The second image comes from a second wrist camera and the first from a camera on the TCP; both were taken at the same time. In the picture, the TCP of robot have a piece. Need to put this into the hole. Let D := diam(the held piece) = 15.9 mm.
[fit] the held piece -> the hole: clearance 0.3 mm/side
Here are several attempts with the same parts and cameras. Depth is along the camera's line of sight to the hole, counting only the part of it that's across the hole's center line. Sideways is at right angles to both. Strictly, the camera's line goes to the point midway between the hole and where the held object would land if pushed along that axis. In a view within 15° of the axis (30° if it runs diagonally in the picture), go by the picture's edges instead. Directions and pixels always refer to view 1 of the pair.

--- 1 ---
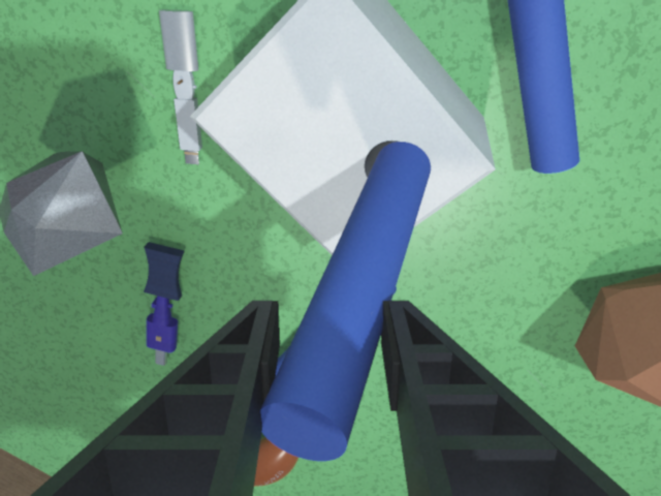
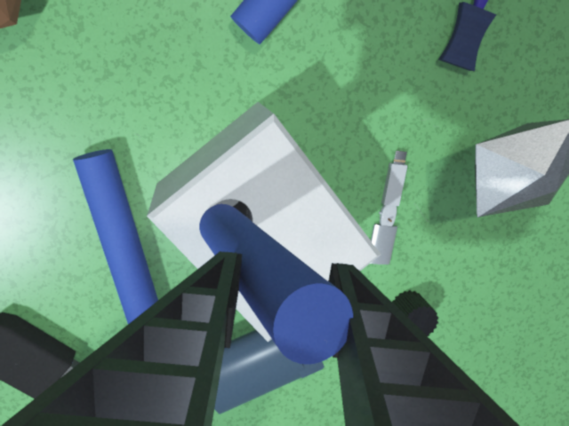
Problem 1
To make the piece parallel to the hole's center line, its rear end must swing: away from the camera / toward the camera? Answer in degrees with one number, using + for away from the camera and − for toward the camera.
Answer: -8
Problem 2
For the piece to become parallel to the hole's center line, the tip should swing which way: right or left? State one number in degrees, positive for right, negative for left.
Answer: -7
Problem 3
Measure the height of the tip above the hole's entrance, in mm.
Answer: 2.2 mm

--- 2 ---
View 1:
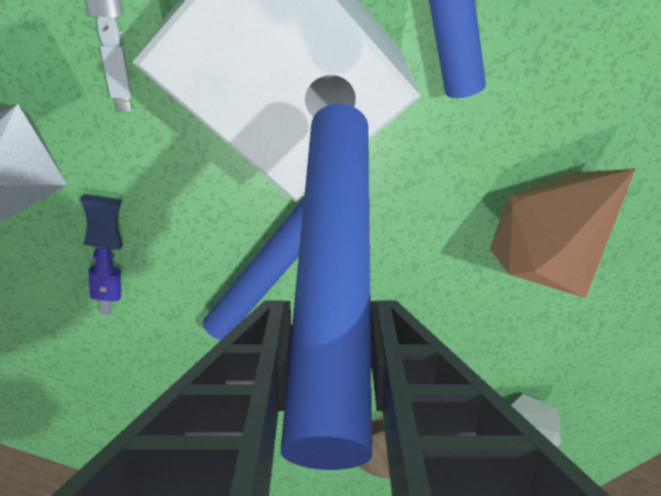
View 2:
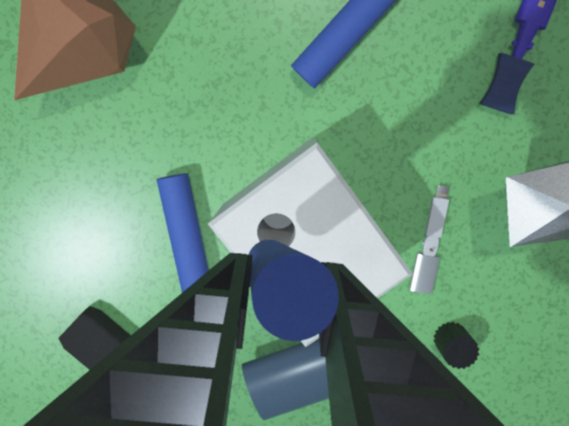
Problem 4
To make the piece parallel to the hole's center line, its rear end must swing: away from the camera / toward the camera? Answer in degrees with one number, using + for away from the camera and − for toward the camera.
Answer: -13
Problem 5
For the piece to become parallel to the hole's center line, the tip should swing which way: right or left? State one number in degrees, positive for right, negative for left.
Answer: -5
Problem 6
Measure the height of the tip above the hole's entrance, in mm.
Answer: 29.3 mm

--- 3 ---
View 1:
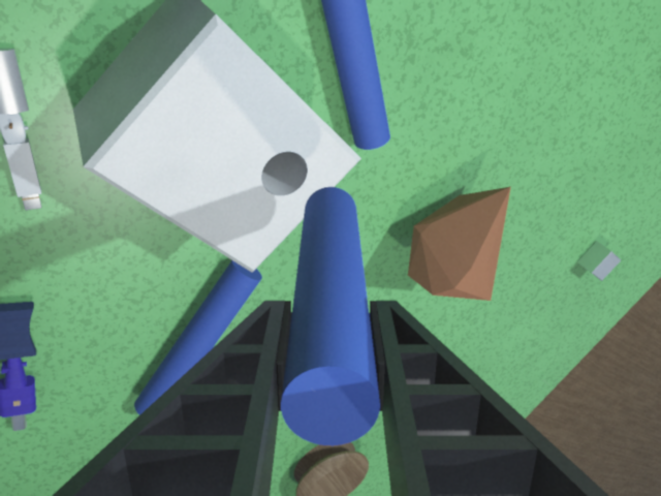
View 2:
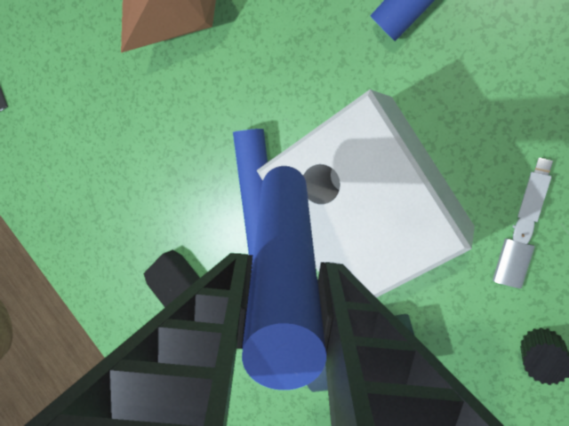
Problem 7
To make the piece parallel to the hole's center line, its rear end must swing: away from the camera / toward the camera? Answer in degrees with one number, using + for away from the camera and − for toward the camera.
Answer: 23
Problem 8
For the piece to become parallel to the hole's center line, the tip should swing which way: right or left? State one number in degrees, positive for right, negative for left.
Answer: -13
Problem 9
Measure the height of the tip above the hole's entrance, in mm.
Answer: 26.0 mm

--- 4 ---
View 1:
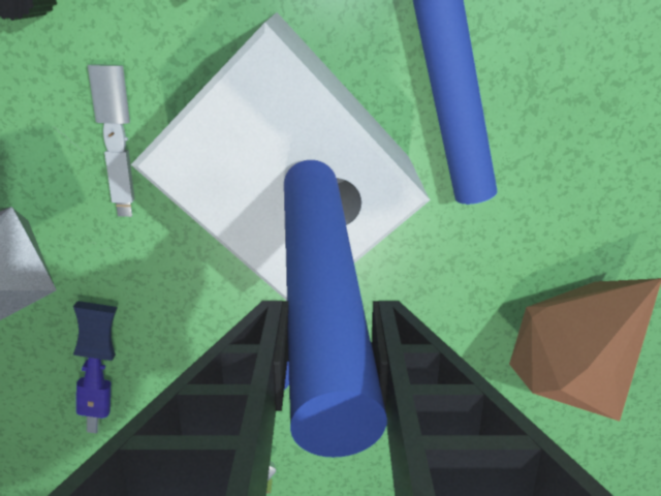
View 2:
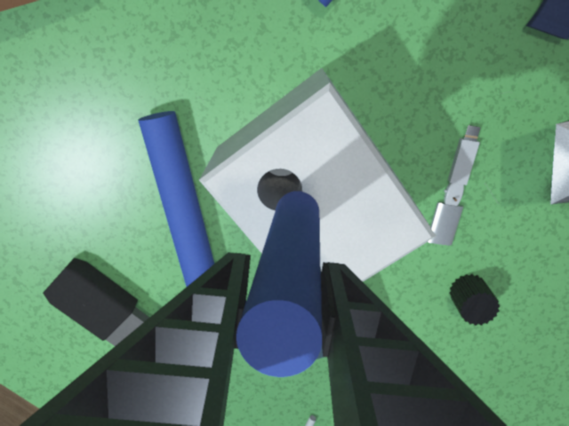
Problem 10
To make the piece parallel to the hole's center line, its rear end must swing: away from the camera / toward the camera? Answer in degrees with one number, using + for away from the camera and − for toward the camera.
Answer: -7
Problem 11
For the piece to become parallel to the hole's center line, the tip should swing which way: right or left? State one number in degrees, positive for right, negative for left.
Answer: 4
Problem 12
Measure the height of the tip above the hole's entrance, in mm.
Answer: 2.2 mm

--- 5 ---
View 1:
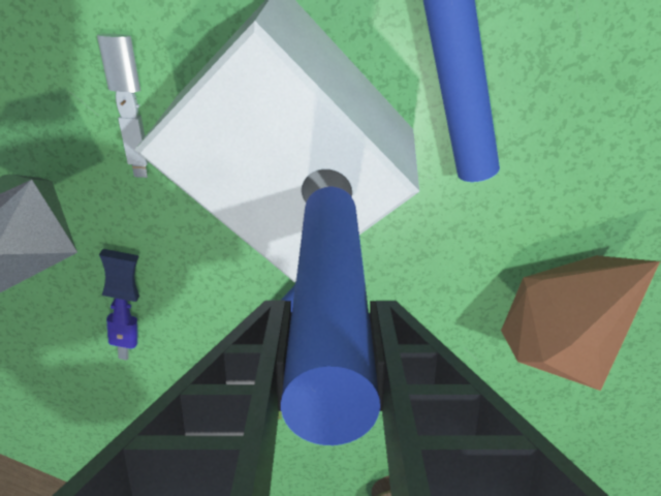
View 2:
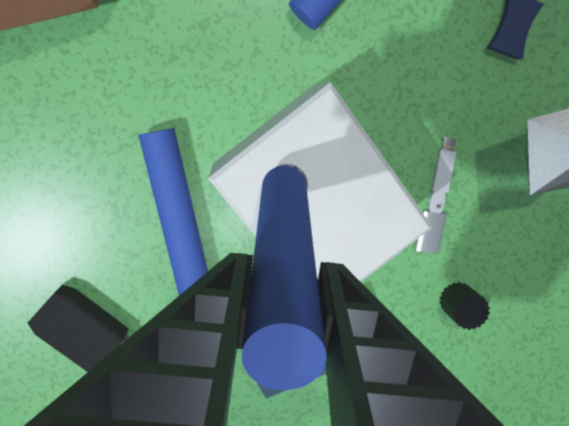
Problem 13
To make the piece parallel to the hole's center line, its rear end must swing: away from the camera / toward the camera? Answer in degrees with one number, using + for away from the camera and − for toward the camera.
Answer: 12
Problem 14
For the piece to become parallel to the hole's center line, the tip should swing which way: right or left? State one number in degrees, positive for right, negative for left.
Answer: 3
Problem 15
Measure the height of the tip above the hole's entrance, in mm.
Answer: 9.9 mm

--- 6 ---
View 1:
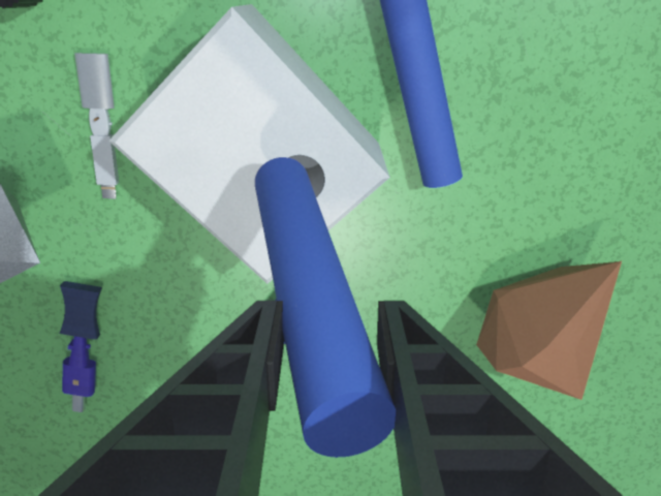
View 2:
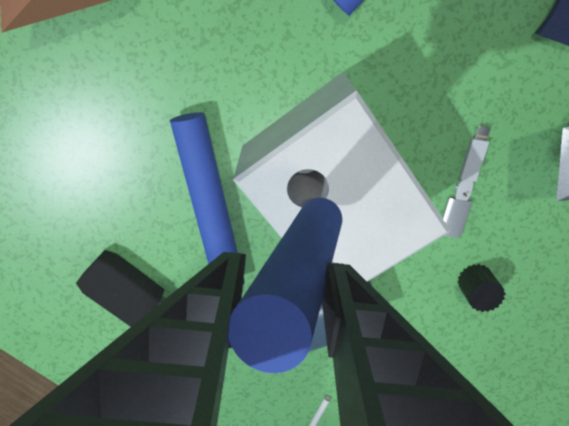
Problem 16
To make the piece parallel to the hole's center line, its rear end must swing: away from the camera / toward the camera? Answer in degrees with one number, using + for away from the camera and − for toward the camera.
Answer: -7
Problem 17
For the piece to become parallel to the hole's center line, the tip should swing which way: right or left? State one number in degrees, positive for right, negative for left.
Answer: 13
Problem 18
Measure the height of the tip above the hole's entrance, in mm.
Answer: 17.0 mm
